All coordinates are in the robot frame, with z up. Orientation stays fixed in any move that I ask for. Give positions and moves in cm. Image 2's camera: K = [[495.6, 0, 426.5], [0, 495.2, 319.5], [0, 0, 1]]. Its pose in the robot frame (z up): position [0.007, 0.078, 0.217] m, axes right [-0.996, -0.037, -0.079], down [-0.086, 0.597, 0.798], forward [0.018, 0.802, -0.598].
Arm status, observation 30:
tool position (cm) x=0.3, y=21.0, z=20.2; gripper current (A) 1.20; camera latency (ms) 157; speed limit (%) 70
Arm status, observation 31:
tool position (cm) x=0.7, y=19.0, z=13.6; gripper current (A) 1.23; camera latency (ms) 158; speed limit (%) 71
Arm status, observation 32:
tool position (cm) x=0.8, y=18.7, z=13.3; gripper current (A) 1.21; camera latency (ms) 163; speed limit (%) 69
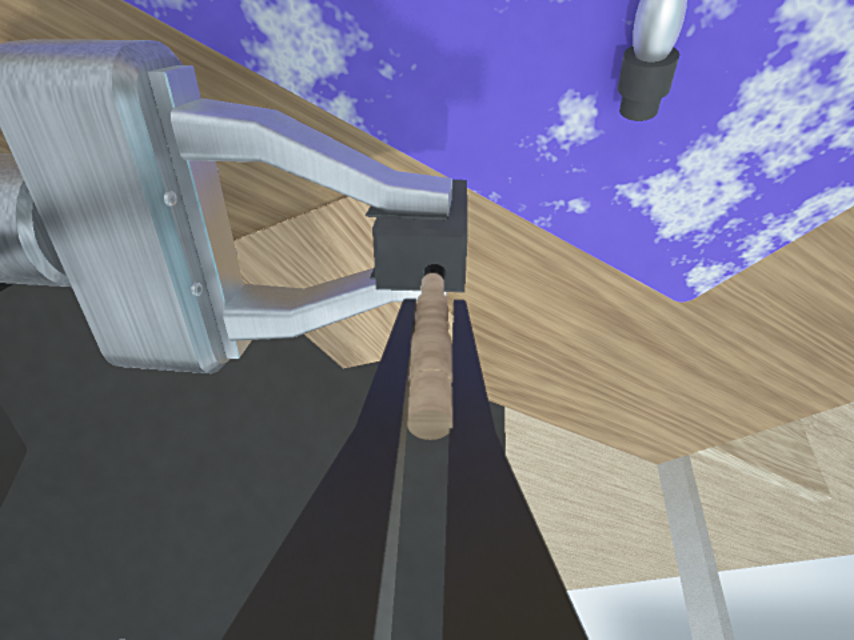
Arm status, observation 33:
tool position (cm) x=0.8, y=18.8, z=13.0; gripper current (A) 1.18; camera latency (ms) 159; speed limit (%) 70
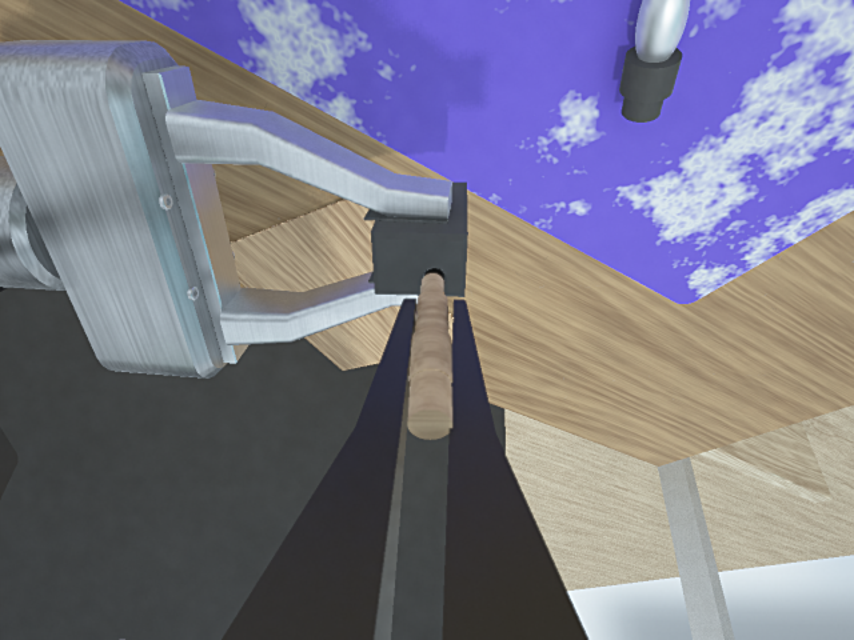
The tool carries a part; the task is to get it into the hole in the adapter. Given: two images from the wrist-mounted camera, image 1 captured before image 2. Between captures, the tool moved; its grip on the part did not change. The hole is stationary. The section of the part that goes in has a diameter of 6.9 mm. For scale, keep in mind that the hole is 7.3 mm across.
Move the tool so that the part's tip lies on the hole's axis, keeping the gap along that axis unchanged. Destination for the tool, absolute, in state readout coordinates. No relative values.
x=0.8, y=19.0, z=13.1
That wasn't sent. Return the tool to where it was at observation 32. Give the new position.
x=0.8, y=18.7, z=13.3
